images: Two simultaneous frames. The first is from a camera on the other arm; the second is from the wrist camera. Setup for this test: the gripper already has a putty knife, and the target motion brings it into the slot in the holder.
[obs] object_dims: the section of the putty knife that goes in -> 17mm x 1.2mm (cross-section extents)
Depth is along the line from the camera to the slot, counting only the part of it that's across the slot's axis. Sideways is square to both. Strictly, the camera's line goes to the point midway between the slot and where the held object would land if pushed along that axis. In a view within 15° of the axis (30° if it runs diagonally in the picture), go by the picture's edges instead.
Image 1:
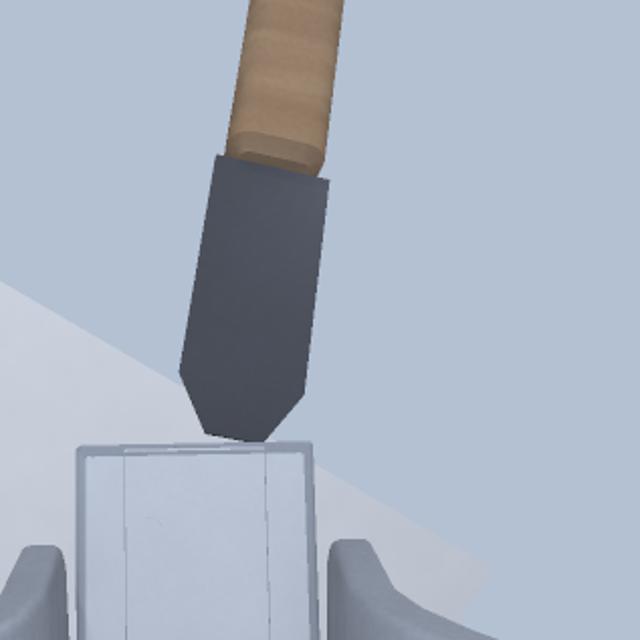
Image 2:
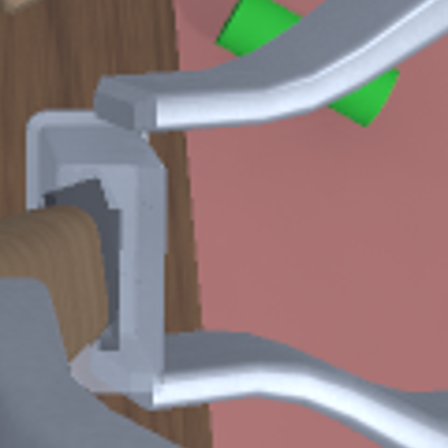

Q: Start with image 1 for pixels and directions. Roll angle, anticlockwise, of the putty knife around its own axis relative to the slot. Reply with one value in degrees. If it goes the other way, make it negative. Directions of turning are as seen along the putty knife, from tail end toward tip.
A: 8.5
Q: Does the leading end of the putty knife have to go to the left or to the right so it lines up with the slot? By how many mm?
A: Left, 5 mm
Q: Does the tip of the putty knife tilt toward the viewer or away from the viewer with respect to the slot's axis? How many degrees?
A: Toward, 14.5°
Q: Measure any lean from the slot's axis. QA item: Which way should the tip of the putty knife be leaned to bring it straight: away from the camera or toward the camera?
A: The tip should be leaned 14.5° away from the camera.
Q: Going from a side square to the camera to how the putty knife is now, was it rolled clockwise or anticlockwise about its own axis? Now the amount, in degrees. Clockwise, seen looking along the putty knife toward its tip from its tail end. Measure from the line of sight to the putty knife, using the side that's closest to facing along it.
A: Anticlockwise, 8.2°
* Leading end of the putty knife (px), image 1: [233, 438]
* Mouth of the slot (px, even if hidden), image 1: [194, 449]
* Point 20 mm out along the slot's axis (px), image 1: [191, 299]
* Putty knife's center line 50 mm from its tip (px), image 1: [278, 127]
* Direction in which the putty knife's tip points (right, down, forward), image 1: [-0.14, 0.92, -0.38]
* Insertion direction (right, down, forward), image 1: [0.02, 0.99, -0.14]
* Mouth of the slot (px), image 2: [110, 281]
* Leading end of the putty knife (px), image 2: [112, 243]
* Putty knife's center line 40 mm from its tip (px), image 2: [63, 272]
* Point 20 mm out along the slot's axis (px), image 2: [130, 327]
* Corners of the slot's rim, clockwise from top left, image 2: [101, 209], [120, 209], [119, 351], [99, 351]
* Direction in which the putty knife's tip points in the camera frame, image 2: [0.24, 0.03, 0.97]
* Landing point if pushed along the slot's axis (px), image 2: [111, 240]
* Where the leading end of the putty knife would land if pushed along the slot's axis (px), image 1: [233, 448]
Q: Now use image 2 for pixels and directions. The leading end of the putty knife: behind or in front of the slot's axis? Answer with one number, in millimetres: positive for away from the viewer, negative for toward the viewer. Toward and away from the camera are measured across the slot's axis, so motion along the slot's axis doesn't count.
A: -5
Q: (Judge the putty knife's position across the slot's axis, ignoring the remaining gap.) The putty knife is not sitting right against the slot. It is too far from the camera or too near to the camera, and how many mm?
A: Too near to the camera, by 5 mm.
